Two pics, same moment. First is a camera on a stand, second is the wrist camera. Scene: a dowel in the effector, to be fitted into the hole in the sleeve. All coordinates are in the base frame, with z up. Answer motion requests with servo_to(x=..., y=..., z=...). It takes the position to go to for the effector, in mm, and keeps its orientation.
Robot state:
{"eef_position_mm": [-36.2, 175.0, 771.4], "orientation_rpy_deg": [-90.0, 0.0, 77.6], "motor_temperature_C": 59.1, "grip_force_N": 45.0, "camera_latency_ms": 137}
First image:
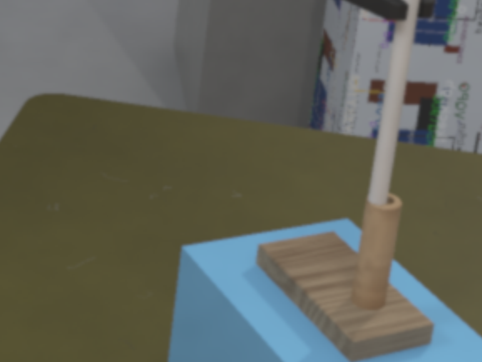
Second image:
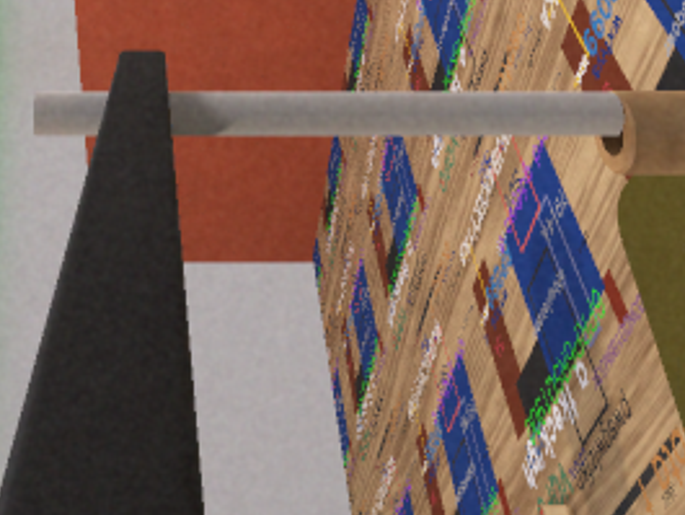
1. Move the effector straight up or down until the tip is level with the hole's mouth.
servo_to(x=-36.2, y=175.0, z=771.3)
